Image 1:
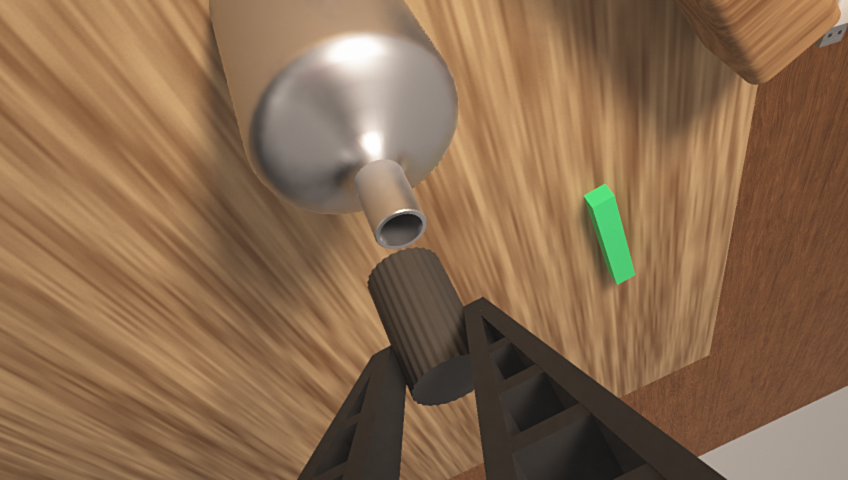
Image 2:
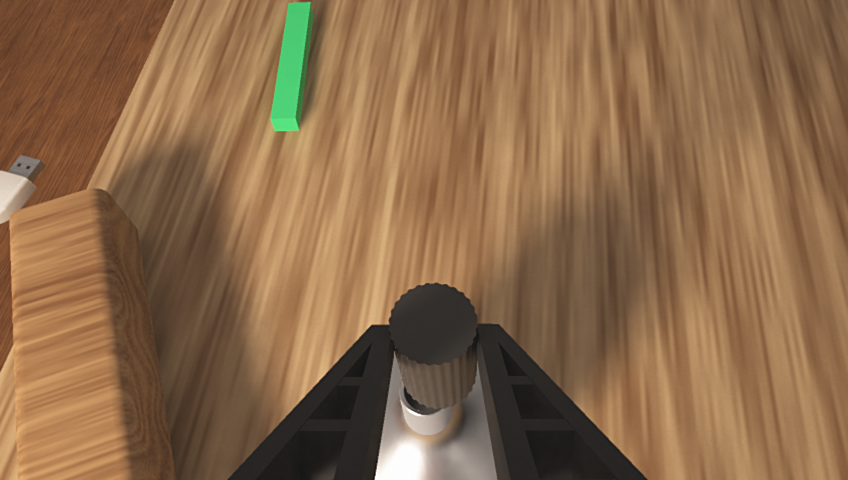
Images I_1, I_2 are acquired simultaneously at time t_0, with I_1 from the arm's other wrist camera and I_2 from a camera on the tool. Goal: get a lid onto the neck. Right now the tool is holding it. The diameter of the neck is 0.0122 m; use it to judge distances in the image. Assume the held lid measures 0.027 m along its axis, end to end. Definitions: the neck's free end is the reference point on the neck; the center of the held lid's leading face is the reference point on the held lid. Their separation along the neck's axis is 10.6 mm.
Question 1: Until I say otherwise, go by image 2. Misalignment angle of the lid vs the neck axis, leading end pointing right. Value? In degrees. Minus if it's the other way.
1.3

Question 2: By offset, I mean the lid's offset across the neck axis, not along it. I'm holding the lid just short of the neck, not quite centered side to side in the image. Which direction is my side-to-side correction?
Leftward.

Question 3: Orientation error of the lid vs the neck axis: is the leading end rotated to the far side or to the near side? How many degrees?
0.1° to the near side

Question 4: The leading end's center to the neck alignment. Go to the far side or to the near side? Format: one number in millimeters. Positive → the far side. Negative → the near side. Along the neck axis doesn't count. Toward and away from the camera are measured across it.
-0.3

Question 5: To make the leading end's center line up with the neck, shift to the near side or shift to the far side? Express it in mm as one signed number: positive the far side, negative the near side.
-0.3
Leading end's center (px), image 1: (404, 274)
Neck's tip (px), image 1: (401, 230)
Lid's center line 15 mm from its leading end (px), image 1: (429, 330)
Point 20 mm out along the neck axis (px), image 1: (432, 299)
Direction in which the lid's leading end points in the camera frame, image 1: [-0.35, -0.69, 0.63]
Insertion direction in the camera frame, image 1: [-0.33, -0.70, 0.63]
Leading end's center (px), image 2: (439, 371)
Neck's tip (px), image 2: (425, 389)
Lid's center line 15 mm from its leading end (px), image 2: (436, 346)
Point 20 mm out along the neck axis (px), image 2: (421, 359)
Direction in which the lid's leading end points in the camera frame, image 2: [0.06, 0.51, 0.86]
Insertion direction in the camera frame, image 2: [0.04, 0.51, 0.86]
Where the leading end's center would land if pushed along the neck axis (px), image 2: (440, 387)
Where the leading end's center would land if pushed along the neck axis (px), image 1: (389, 239)

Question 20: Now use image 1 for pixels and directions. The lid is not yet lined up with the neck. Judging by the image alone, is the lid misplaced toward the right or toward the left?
Toward the left

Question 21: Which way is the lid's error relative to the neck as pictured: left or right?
Left
